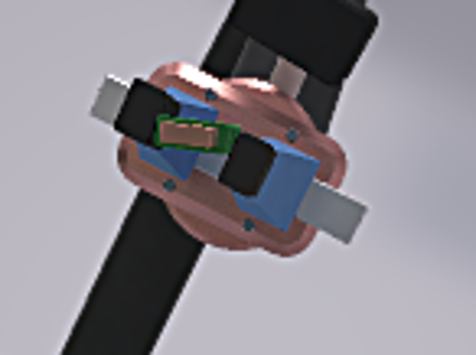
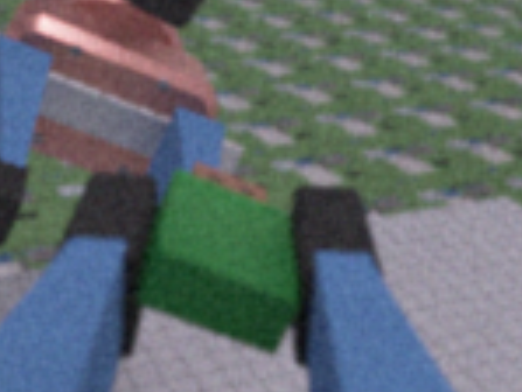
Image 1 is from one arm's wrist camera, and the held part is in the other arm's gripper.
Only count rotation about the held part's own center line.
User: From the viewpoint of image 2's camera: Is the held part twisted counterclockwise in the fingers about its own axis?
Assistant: no

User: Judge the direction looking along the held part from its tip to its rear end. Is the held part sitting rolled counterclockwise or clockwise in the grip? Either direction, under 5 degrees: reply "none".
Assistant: counterclockwise

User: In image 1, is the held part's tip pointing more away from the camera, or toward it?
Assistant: toward

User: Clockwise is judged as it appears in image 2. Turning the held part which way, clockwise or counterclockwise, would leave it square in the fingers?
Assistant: counterclockwise

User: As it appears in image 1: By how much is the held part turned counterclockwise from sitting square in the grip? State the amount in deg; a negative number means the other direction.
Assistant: 19
